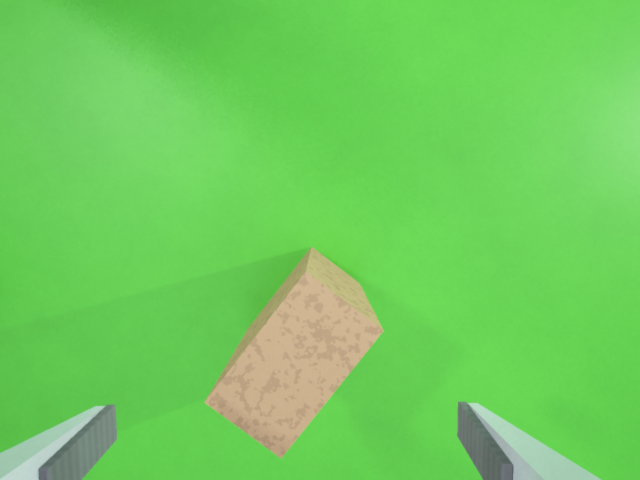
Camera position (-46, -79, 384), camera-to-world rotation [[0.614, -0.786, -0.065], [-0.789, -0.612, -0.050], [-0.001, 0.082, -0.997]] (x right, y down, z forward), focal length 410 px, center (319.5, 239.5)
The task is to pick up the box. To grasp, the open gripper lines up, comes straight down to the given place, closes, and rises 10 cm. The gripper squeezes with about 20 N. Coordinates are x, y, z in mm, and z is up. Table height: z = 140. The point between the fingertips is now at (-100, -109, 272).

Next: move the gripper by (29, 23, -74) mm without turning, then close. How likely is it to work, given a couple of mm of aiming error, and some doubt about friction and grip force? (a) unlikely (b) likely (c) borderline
a

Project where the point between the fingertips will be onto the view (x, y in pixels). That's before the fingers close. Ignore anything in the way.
(297, 258)

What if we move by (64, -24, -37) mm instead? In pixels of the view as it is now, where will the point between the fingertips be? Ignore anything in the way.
(454, 274)

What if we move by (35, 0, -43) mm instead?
(351, 292)

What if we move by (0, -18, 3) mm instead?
(336, 462)

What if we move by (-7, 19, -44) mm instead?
(247, 346)

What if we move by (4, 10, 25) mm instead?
(254, 440)

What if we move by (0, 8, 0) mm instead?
(264, 403)

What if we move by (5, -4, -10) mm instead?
(309, 400)

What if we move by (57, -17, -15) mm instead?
(443, 289)
